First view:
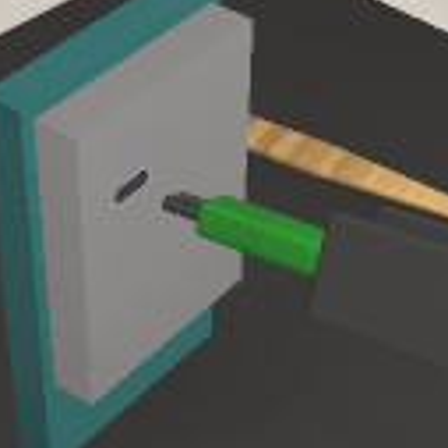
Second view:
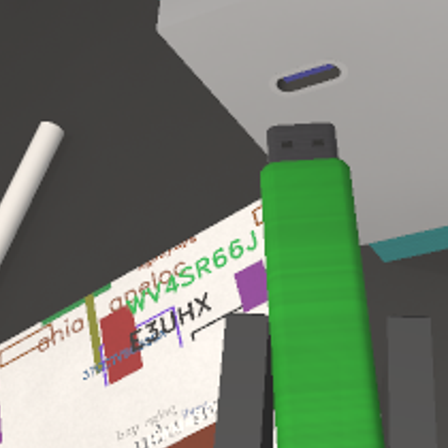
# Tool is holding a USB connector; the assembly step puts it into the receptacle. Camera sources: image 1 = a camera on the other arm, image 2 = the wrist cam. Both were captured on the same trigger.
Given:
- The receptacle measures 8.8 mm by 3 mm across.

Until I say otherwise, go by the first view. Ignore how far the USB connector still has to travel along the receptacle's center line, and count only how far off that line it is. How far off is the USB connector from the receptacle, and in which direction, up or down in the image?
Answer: 1.0 mm up
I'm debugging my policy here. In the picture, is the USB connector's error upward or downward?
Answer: Upward
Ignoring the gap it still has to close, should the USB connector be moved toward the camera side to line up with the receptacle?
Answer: No
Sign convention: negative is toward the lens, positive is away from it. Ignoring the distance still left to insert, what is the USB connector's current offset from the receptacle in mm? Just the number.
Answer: -1.0
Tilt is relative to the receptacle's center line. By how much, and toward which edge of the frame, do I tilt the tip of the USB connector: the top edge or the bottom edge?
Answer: 5° toward the top edge
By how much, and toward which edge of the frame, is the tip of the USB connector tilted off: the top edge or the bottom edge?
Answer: 5° toward the bottom edge
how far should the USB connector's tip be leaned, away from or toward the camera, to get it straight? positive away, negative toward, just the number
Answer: +5°
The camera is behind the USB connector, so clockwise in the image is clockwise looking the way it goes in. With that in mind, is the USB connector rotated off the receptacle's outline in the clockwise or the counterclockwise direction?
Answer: It's rotated off in the clockwise direction.
